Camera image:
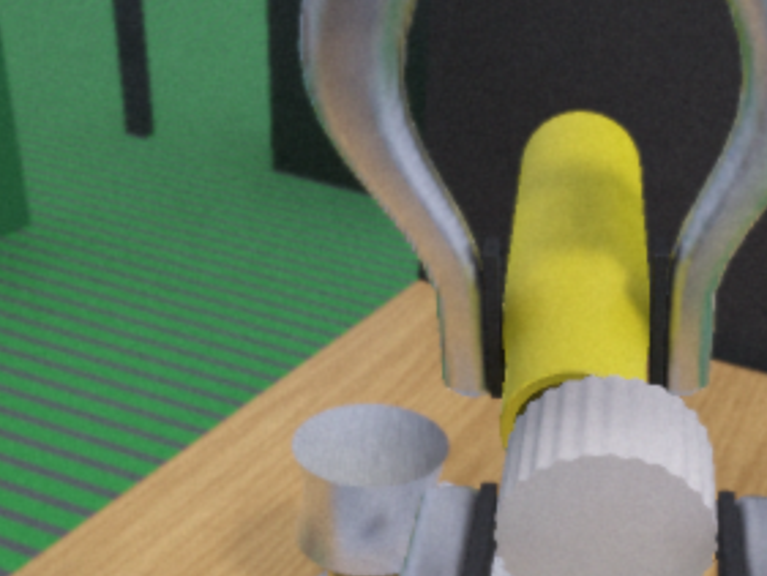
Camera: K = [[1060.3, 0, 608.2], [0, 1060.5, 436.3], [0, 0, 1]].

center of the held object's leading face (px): (609, 459)
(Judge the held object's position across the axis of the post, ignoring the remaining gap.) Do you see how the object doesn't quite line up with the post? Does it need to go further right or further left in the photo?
It needs to go further left.
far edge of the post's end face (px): (574, 487)
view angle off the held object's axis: 39°
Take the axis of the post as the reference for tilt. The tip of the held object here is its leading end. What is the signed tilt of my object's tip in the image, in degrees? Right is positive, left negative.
2°
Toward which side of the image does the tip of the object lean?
Right
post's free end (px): (574, 432)
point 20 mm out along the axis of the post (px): (571, 524)
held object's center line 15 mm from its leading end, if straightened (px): (610, 532)
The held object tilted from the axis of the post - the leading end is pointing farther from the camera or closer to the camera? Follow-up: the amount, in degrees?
closer, 1°
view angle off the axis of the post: 37°
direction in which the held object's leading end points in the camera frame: [0.03, -0.61, 0.79]
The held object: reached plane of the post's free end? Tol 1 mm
no
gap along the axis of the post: 7.4 mm
